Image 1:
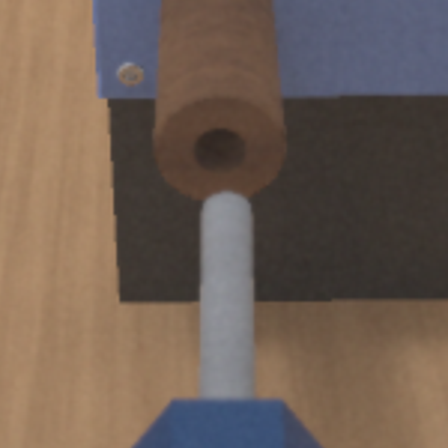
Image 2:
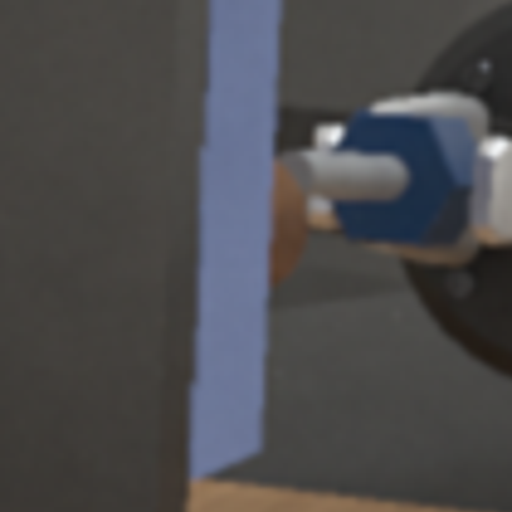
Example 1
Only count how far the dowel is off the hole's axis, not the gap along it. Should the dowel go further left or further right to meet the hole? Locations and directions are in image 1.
left
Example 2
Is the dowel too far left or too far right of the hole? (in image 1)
right
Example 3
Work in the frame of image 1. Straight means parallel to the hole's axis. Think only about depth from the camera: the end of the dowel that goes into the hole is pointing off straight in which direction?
Toward the camera
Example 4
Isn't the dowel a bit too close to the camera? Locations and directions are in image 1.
Yes
